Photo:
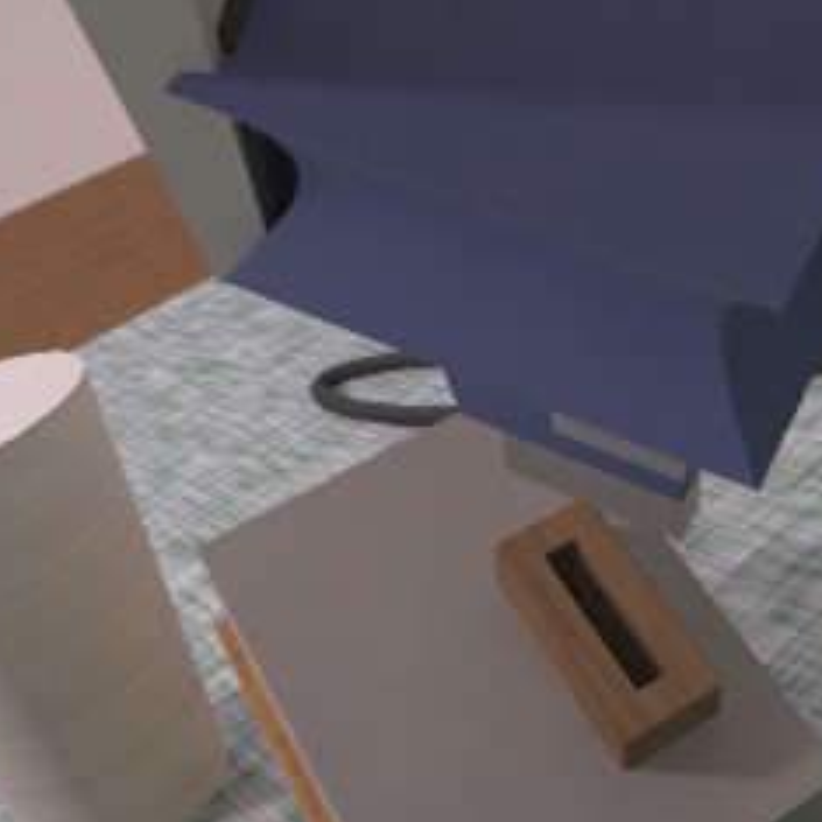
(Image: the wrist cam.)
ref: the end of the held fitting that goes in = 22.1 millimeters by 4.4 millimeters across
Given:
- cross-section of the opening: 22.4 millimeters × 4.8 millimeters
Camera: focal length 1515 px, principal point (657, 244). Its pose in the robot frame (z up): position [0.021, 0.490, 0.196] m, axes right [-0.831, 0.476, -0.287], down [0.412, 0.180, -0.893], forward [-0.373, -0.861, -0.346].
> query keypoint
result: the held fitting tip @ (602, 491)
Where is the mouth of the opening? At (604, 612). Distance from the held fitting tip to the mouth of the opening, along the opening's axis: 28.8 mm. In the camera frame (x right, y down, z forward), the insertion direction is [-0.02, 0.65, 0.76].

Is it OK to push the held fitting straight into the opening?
Not yet. Roll the held fitting 32° clockwise, as seen from its tail end. Then slide it straight in.
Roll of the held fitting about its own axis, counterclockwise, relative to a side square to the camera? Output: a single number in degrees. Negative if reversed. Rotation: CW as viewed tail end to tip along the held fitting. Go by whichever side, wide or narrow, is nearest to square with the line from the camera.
-27
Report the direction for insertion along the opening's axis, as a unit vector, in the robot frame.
[0.00, -0.54, -0.84]
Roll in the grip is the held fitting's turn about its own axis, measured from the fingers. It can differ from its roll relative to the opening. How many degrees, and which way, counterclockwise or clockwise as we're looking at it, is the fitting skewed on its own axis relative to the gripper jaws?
23 degrees clockwise
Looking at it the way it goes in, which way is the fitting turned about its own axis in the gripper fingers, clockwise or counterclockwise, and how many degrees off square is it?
23° clockwise
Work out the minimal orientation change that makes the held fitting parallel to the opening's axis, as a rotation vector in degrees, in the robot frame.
[0, 0, 0]
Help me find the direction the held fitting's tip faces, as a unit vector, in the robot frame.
[0.00, -0.54, -0.84]
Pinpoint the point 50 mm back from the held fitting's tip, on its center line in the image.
(595, 191)
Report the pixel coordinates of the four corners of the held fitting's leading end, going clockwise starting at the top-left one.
(528, 444), (694, 510), (679, 541), (511, 472)
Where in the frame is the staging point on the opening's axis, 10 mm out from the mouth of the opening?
(603, 573)
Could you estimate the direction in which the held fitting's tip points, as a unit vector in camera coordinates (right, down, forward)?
[-0.02, 0.65, 0.76]
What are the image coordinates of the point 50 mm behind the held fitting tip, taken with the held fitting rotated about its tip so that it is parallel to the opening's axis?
(595, 191)
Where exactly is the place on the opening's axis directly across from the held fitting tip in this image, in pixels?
(601, 492)
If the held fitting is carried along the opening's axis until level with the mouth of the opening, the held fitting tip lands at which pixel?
(604, 611)
